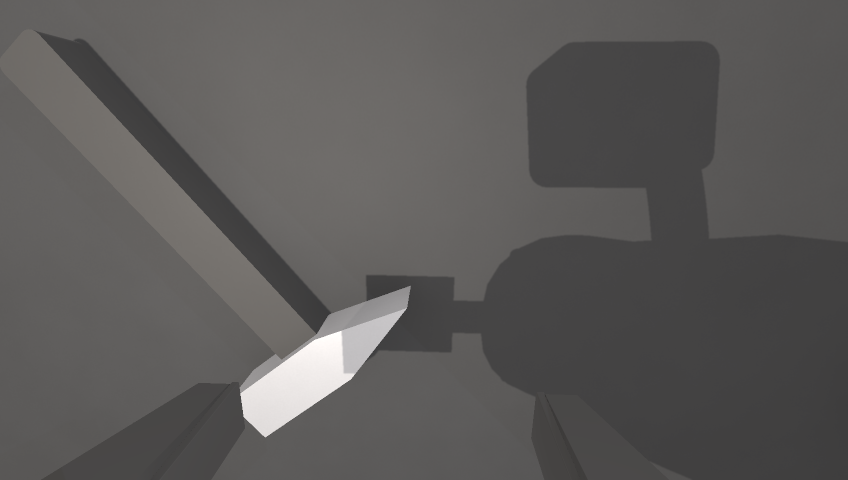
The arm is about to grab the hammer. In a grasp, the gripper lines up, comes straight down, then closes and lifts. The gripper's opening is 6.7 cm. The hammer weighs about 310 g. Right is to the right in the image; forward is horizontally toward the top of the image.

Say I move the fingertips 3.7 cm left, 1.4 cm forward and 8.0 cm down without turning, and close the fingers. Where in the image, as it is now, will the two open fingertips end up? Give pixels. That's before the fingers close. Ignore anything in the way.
(246, 248) and (401, 251)

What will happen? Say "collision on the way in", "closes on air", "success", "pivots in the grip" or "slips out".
collision on the way in

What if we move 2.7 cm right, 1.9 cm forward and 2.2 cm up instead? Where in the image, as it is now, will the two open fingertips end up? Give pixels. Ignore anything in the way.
(328, 399) and (755, 414)

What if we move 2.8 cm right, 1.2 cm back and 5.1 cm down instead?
(390, 338) and (573, 343)

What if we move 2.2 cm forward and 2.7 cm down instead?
(279, 273) and (515, 279)
